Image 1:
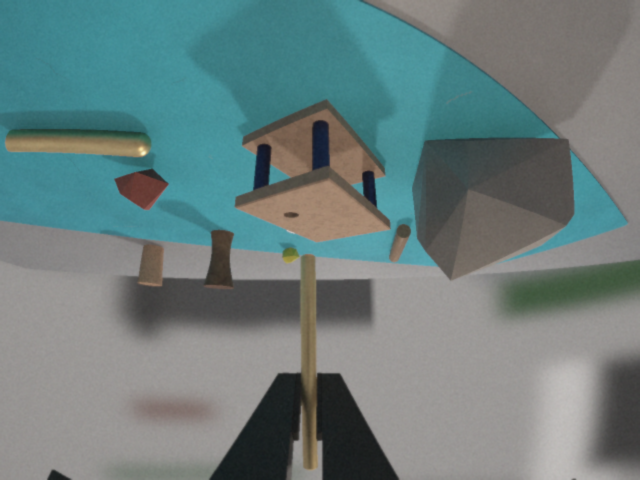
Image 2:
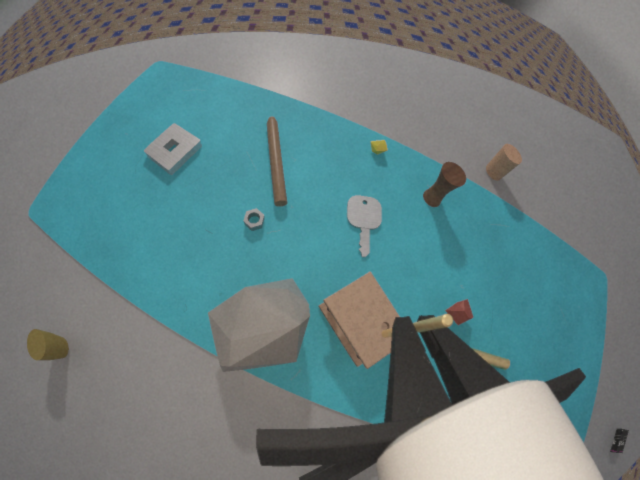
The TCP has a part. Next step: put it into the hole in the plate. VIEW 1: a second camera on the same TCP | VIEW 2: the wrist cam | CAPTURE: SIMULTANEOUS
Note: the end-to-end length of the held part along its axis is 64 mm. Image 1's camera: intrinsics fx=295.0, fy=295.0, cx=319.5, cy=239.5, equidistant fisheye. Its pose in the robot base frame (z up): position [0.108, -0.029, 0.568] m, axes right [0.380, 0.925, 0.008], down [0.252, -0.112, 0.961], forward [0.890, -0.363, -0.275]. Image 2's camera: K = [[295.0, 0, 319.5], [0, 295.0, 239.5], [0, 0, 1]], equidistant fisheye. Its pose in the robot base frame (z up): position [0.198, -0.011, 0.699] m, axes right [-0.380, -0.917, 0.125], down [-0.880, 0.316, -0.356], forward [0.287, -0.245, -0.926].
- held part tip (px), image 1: (308, 255)
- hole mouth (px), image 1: (291, 215)
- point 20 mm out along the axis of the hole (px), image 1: (289, 277)
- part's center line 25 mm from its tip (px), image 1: (308, 342)
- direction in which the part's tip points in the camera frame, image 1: [-0.01, -0.96, 0.27]
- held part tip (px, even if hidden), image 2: (384, 333)
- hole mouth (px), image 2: (385, 326)
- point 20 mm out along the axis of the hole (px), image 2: (398, 323)
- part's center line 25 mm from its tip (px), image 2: (403, 330)
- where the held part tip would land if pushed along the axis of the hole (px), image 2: (376, 335)
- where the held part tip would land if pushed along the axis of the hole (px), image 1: (308, 209)

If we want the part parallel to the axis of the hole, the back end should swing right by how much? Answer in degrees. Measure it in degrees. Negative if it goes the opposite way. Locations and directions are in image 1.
0

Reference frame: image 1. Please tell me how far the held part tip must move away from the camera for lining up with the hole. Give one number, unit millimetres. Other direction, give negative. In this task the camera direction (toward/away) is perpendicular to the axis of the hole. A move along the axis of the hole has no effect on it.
5.3

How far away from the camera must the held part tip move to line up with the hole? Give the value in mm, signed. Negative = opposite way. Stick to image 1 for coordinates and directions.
5.3

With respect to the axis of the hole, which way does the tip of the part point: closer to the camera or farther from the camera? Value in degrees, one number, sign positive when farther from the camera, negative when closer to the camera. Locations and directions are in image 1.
0
